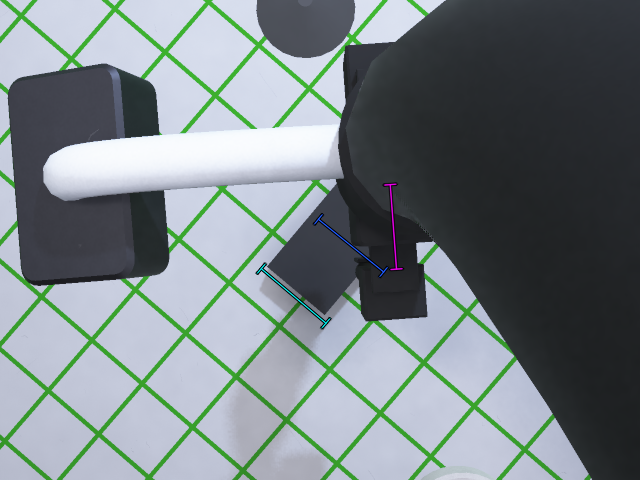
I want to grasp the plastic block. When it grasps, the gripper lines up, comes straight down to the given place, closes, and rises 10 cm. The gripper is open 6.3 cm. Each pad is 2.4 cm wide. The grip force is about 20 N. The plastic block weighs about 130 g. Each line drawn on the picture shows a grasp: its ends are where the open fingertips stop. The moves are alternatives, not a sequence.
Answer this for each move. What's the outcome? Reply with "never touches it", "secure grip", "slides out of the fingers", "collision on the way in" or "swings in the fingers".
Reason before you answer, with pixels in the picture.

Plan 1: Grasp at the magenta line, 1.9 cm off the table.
Open fingertips: [390, 184] and [396, 269]
Way in: clear.
The fingers overlap it by 1.2 cm from their tips.
They meet a corner or a slope.
That's too steep for friction to hold.
Answer: slides out of the fingers

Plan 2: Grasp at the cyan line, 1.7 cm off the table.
Open fingertips: [261, 268] and [325, 323]
Way in: clear.
The fingers overlap it by 1.3 cm from their tips.
Width at the pads: 5.4 cm
Once gripped, the pads press on it head-on.
Weight: about 130 g
Center of mass: [333, 245], 4.2 cm horizontally from the middle of where it's gripped
The pads can hold that.
Answer: secure grip
